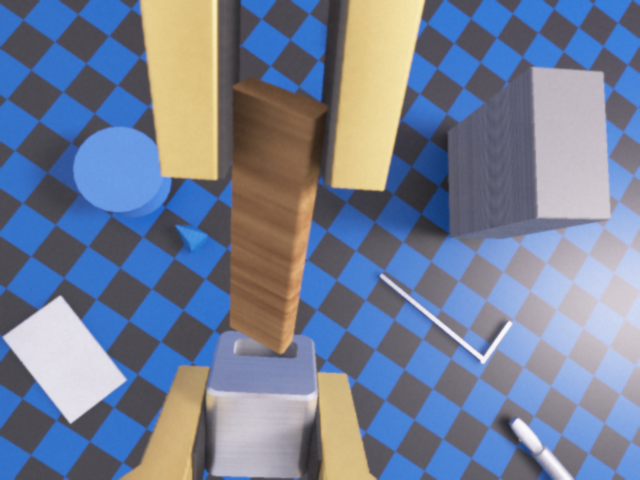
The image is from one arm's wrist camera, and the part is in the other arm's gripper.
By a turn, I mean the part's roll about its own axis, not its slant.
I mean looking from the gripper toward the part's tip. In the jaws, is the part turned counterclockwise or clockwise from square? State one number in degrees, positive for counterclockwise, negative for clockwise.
-30

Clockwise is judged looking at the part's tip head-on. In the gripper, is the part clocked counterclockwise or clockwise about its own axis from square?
Counterclockwise
